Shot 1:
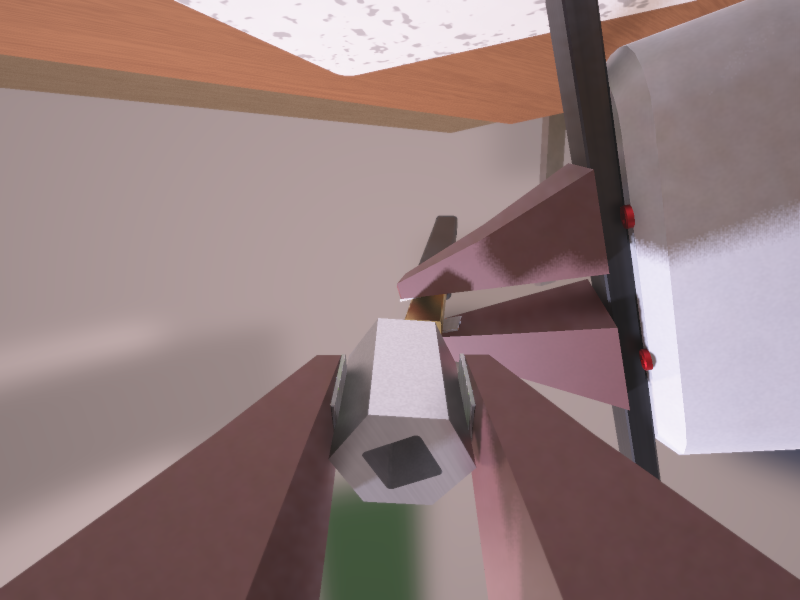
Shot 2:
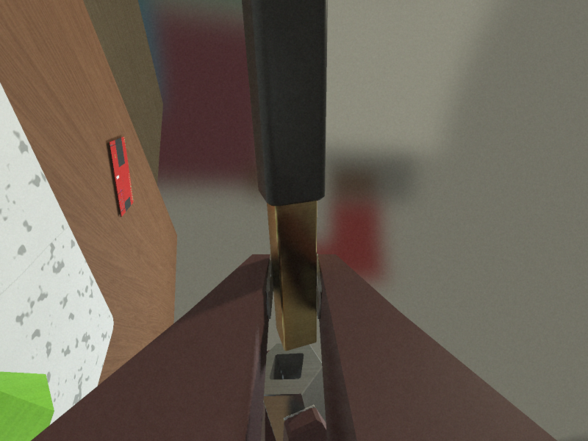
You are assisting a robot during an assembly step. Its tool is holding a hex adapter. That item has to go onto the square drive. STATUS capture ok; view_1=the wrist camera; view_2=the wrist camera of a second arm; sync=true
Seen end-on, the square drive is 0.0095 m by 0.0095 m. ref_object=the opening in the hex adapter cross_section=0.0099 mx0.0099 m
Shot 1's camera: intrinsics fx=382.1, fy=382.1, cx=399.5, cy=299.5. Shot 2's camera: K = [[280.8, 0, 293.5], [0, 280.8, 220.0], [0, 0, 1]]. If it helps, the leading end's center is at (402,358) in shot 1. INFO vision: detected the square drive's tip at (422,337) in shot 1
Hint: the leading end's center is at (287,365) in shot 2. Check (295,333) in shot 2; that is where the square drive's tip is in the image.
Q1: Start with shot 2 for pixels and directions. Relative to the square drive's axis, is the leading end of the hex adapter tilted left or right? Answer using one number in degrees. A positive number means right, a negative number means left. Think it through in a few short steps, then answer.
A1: Leading end at (287,365)
10 mm back along its center line: (293,389)
If it were straight, that would be at (288,386)
The difference has a component of 4.8 px right
At about 3.04 px/mm, that's 4.8 / 3.04 = 1.6 mm
Its back end leans asin(1.6 / 10) = 9° that way, so its leading end points left
Final answer: -9

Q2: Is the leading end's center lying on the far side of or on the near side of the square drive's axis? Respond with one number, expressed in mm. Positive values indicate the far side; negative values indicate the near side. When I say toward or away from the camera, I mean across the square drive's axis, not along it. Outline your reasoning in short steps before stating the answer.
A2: Shot 2: leading end at (287,365), square drive at (295,333)
Shot 1: leading end at (402,358), square drive at (422,337)
Let g be the gap along the axis, d the offset away from shot 2's camera, and s the offset to the right in shot 2
s ≈ -3.1 mm
In shot 2 it looks 9.3 mm out along the axis: 0.69 g - 0.72 d - 0.02 s = 9.3
In shot 1 it looks -3.1 mm across the axis (right is positive): -0.91 d + 0.42 s = -3.1
Solving: g = 15.5 mm, d = 2.0 mm
Final answer: +2.0

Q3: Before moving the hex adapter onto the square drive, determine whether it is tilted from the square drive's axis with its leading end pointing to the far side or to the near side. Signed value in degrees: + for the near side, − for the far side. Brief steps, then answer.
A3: Leading end at (287,365)
10 mm back along its center line: (293,389)
If it were straight, that would be at (288,386)
The difference has a component of 3.2 px to the near side
At about 2.9 px/mm, that's 3.2 / 2.9 = 1.1 mm
Its back end leans asin(1.1 / 10) = 6° that way, so its leading end points to the far side
Final answer: -6

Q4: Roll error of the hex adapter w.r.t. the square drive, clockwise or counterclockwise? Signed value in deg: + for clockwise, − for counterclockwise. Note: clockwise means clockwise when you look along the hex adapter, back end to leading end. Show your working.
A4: Across its leading end, its midline runs from (254,367) to (321,364)
Matched to the square drive, that would run from (253,379) to (318,353)
So it's rolled about 25° counterclockwise
Final answer: -25
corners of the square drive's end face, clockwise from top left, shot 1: (403,319), (441,321), (439,354), (403,351)
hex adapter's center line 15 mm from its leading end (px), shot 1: (402,408)
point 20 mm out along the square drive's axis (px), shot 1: (412,380)
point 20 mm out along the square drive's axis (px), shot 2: (297,380)
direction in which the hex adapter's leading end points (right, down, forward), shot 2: [-0.20, -0.93, -0.31]
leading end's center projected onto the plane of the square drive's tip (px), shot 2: (285,329)
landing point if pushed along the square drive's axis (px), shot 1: (411,327)

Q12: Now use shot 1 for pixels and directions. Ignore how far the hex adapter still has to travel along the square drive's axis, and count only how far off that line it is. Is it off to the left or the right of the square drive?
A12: left

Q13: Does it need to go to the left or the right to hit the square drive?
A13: right

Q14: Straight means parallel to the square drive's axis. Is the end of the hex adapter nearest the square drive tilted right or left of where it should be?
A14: left

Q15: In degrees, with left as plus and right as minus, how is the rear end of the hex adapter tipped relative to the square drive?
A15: -10°
